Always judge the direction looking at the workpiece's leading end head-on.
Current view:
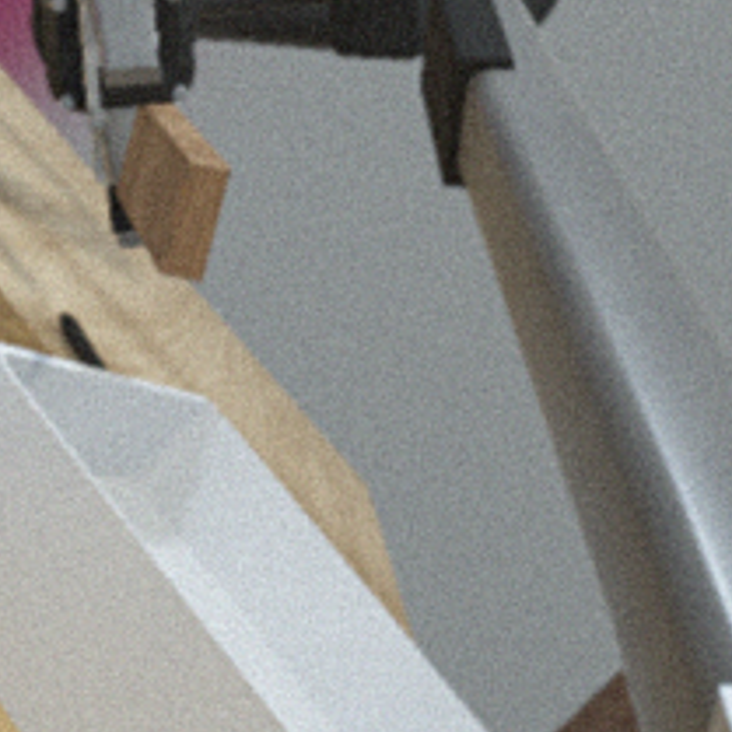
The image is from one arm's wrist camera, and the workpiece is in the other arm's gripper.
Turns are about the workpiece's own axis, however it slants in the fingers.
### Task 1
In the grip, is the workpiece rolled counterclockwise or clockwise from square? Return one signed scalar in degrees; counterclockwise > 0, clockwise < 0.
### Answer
-19
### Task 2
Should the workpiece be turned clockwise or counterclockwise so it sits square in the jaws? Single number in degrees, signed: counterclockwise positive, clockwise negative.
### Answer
19
